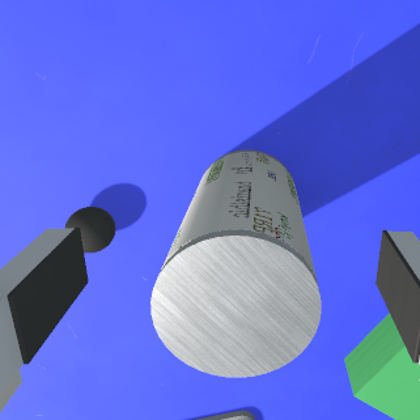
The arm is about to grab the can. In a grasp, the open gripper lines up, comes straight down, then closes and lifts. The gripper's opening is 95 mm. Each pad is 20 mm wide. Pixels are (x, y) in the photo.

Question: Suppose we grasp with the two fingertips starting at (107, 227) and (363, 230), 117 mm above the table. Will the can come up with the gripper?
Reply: No
